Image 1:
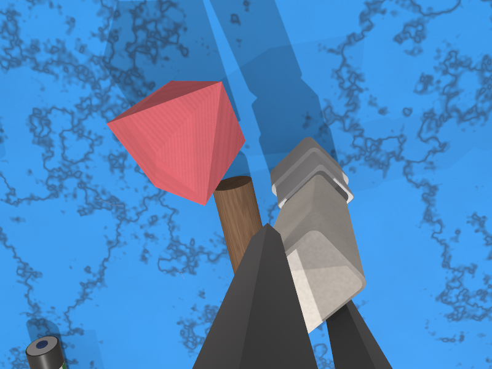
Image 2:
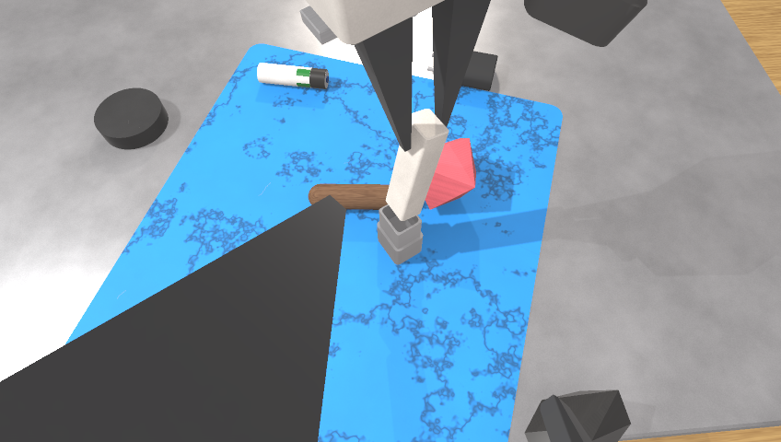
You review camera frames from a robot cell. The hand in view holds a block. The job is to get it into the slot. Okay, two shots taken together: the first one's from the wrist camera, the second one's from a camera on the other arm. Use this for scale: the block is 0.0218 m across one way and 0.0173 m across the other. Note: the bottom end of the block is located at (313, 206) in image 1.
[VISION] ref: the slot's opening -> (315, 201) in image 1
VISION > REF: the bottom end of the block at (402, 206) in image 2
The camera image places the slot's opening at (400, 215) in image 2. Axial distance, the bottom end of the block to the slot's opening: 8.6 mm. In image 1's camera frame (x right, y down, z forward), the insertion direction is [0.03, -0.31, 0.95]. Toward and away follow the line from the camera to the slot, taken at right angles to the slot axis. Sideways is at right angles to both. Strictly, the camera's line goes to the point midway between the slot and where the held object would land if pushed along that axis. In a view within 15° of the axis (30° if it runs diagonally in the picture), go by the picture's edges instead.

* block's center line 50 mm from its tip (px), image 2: (417, 157)
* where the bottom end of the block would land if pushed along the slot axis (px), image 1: (311, 198)

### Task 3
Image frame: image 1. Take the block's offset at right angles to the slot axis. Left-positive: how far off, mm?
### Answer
1.5 mm

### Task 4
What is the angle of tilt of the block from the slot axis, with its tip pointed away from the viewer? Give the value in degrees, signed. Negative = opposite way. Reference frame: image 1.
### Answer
10
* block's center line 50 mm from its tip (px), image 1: (309, 245)
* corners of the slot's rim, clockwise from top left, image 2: (380, 209), (402, 197), (420, 220), (398, 233)
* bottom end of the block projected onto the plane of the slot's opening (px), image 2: (402, 213)
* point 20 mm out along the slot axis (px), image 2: (400, 200)
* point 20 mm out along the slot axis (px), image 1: (322, 220)

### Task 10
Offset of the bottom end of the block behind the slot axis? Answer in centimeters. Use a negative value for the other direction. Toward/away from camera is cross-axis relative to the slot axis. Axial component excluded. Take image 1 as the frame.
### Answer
-0.19

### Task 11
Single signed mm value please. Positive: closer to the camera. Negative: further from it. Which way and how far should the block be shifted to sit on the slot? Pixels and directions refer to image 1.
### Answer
-1.9
